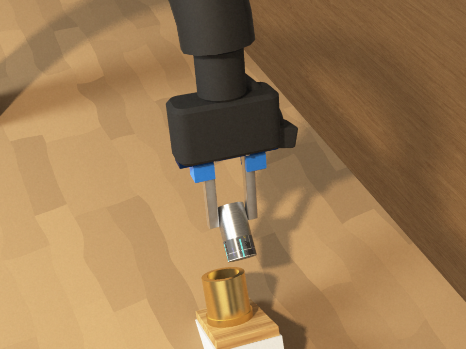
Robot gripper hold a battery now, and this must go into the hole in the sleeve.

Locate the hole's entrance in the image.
[222, 273]
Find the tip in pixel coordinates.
[242, 258]
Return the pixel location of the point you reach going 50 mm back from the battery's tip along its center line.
[231, 215]
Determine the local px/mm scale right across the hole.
0.9
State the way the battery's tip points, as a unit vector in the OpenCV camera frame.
[0.25, 0.95, -0.20]
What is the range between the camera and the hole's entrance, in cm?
68.3 cm
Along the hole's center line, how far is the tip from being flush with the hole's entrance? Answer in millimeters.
11 mm
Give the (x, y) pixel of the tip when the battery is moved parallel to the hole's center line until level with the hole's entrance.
[244, 268]
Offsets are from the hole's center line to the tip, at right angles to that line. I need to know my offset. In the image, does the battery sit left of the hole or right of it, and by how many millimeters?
Right of it, 24 mm
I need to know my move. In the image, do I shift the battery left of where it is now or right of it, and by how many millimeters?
Left of it, 24 mm
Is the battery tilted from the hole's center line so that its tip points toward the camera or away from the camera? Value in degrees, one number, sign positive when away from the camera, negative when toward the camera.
-19.3
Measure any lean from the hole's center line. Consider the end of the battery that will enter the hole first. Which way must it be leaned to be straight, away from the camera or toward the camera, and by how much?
Away from the camera, 19.3°
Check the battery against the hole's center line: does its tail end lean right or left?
Left
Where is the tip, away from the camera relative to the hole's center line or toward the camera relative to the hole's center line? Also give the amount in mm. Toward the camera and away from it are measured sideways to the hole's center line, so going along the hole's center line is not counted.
Hard to tell from this view: probably between 1 mm away and 17 mm away. I'd look again from closer, or from another side.
